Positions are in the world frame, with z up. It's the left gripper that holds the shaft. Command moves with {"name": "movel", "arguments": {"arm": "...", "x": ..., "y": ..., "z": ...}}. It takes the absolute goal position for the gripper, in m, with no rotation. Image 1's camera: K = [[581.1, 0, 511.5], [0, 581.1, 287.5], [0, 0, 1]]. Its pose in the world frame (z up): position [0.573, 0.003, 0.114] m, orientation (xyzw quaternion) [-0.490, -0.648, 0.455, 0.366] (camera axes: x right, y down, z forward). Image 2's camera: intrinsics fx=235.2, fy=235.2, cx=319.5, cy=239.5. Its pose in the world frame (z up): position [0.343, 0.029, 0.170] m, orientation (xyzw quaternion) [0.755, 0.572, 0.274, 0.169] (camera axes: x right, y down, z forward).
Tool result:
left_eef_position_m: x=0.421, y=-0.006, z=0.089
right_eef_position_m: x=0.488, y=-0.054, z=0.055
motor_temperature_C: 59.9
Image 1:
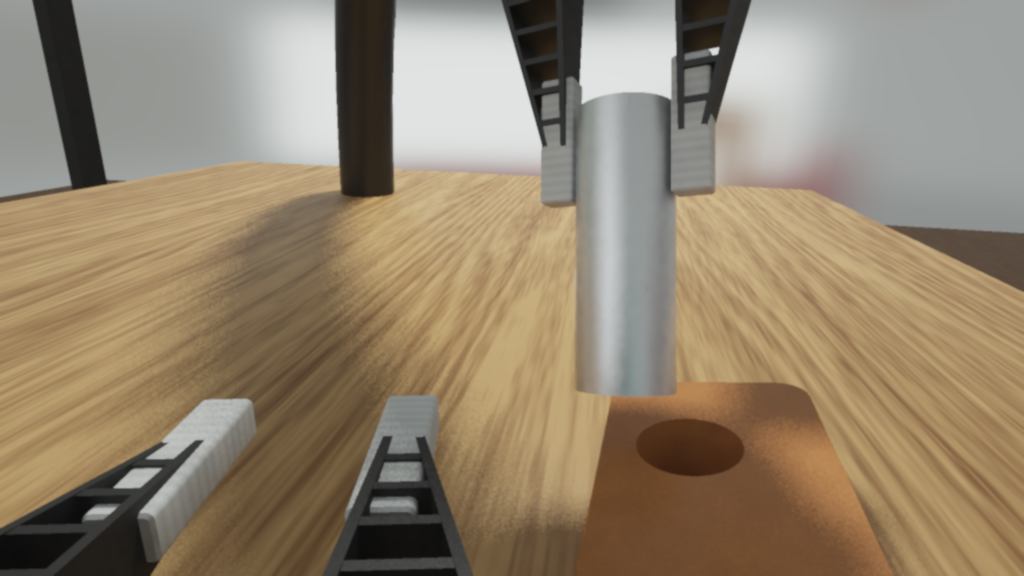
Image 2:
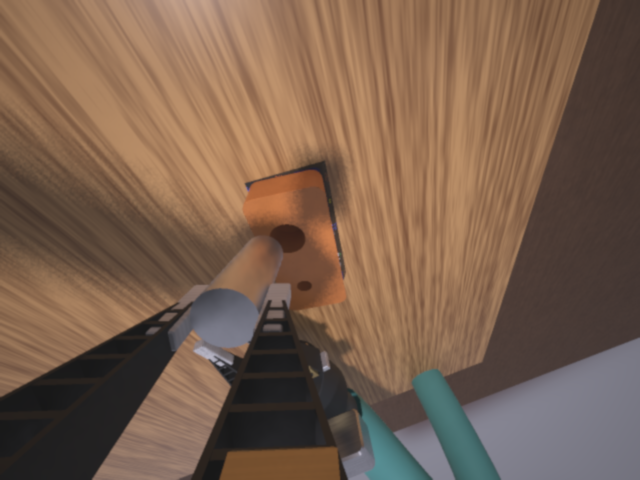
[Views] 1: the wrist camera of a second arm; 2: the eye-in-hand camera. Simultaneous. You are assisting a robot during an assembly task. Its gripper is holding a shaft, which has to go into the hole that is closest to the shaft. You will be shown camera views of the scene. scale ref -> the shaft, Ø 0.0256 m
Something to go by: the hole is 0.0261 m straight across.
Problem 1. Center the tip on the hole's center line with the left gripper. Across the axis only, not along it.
{"name": "movel", "arguments": {"arm": "left", "x": 0.423, "y": 0.009, "z": 0.091}}
